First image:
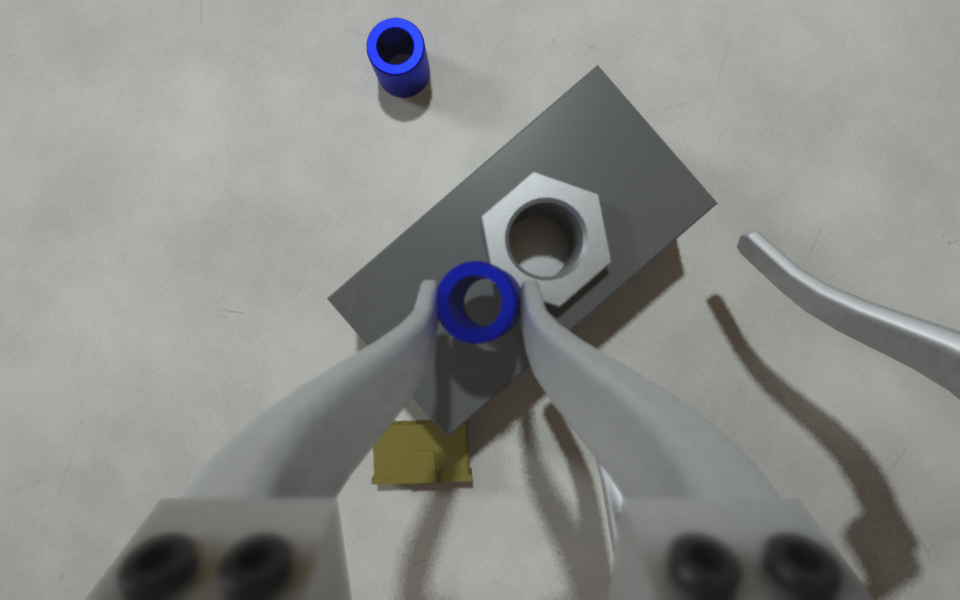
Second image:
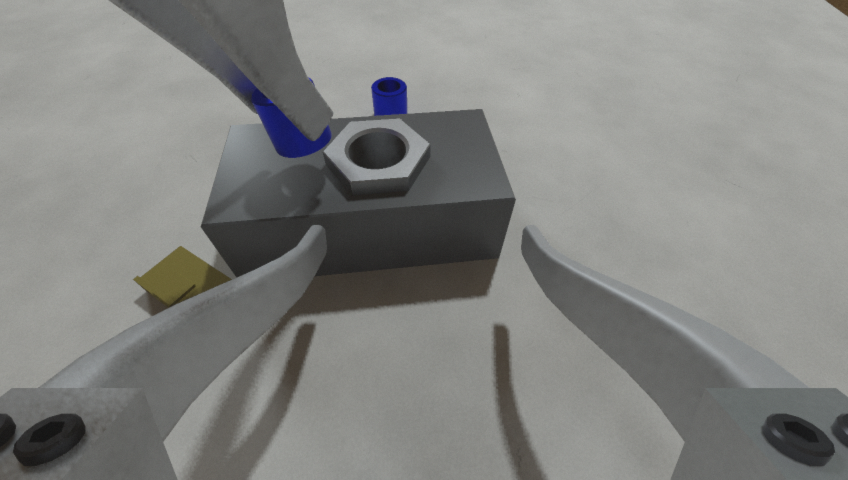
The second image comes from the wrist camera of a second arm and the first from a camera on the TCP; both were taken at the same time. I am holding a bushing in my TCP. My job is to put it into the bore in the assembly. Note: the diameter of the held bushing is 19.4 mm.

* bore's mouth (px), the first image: (546, 238)
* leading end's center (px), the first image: (487, 302)
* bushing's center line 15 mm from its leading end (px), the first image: (477, 302)
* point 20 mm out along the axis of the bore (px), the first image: (557, 228)
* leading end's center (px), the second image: (303, 141)
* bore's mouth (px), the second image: (377, 147)
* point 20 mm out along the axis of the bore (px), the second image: (371, 97)
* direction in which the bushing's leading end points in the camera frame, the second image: [0.14, 0.68, 0.72]
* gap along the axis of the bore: 7.1 mm
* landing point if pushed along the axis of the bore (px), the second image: (308, 157)
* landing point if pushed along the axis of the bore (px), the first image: (487, 302)

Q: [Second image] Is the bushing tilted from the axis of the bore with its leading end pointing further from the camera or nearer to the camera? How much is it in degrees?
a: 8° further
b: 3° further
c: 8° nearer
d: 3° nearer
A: c

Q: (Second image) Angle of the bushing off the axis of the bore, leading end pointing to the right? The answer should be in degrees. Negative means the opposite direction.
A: 7

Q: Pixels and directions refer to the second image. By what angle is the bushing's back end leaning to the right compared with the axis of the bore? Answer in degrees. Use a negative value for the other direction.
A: -7

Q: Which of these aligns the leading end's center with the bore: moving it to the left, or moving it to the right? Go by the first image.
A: right

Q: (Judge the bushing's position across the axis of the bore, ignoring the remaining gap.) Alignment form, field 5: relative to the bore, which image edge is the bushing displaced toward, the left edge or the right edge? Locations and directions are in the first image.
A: Left edge
